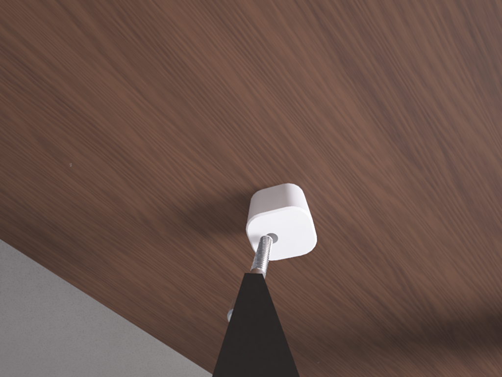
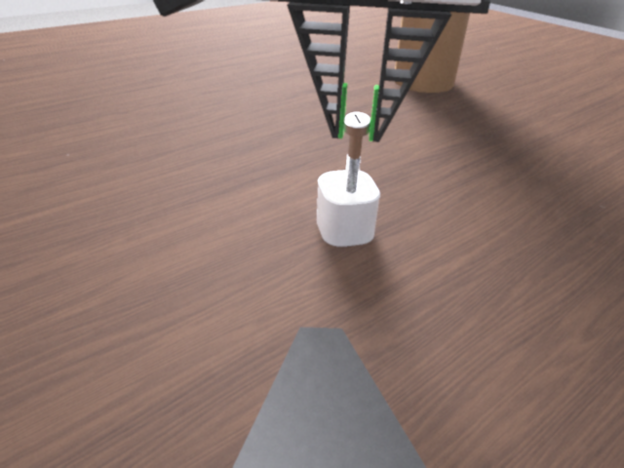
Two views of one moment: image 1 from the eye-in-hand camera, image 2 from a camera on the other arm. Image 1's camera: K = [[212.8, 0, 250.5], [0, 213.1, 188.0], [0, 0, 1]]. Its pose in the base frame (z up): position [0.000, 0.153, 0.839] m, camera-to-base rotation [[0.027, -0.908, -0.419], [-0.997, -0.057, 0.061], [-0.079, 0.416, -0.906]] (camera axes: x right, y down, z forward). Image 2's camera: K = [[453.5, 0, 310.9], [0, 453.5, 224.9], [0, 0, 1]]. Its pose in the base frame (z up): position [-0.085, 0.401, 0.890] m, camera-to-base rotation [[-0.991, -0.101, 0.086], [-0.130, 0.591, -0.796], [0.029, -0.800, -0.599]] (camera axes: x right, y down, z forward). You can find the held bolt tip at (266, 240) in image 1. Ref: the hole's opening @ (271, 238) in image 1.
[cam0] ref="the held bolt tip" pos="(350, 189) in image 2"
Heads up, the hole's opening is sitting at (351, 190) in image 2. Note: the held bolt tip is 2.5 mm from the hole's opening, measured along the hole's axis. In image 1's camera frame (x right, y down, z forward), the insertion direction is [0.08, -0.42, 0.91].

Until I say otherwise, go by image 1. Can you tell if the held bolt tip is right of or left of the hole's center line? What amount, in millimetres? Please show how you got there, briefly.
Tip at (266, 240), hole at (271, 238)
Gap along the axis ≈ 2.5 mm
Pushed straight in, it lands at (266, 237)
Its miss has a component of 5.0 px left
Scale that way ≈ 1.61 px/mm
Offset = 5.0 / 1.61 = 3.1 mm
Answer: left, 3.1 mm
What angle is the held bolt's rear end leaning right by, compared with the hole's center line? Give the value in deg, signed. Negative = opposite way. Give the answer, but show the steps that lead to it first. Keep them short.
Tip at (266, 240)
20 mm back along its center line: (260, 263)
If it were straight, that would be at (265, 264)
The difference has a component of 5.6 px left
At about 1.89 px/mm, that's 5.6 / 1.89 = 3.0 mm
Its rear end leans asin(3.0 / 20) = 9° that way, so its tip points right
Answer: -9
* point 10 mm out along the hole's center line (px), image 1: (271, 249)
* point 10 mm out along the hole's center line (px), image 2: (352, 177)
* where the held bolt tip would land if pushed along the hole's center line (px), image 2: (350, 192)
